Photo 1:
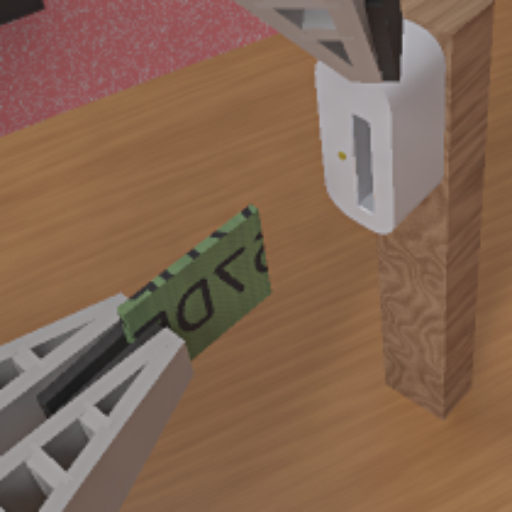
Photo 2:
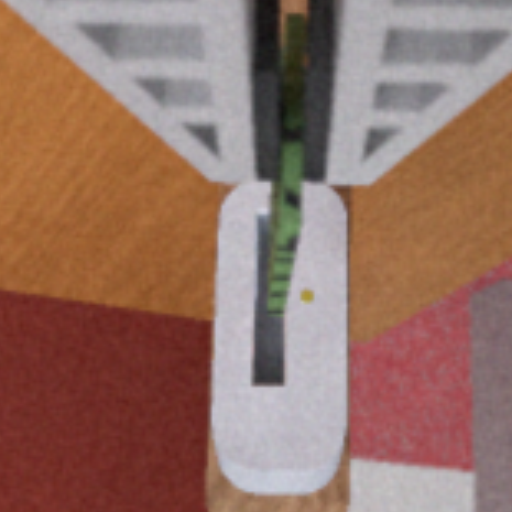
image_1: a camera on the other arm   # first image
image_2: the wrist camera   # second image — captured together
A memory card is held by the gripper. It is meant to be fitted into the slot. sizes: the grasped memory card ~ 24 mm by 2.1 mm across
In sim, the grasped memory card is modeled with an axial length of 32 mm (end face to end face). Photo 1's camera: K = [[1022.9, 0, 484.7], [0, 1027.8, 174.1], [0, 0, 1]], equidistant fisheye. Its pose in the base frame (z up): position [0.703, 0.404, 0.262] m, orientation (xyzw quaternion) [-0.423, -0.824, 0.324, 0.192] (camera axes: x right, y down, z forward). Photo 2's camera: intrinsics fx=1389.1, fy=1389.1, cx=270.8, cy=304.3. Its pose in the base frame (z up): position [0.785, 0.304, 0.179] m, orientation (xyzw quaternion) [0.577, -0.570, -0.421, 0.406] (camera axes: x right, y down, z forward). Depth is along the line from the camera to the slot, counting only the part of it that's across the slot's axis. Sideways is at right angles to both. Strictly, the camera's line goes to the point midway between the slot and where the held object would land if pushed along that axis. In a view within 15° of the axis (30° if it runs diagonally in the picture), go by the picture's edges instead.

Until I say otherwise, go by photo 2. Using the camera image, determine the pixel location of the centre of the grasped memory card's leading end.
x=277, y=224
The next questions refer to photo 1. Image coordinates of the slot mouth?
x=362, y=166
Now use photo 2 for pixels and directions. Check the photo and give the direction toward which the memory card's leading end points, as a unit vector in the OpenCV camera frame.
[-0.05, 0.29, 0.95]
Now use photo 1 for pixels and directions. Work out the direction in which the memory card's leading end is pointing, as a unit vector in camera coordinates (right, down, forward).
[0.61, -0.53, 0.59]
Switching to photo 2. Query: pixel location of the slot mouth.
x=270, y=296
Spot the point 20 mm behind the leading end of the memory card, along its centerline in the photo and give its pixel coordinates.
x=286, y=161
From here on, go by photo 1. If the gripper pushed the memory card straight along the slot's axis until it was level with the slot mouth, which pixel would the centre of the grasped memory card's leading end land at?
x=358, y=163
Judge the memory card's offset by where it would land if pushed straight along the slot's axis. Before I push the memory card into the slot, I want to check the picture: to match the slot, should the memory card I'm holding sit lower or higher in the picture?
lower
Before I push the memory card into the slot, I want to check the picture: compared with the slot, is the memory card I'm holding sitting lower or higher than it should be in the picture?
higher
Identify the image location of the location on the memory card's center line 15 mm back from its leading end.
x=203, y=297
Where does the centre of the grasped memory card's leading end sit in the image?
x=262, y=250
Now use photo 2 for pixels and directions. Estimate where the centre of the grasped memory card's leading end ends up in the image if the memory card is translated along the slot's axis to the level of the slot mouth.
x=277, y=298
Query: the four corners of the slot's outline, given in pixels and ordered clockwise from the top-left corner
x=257, y=211, x=286, y=212, x=283, y=384, x=252, y=383
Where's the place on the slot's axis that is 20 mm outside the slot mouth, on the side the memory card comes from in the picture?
x=269, y=246
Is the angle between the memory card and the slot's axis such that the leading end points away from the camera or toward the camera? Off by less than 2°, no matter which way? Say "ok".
ok
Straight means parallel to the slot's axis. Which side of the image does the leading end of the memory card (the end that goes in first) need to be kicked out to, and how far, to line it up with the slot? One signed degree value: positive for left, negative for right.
-3°
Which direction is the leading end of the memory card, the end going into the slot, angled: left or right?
left
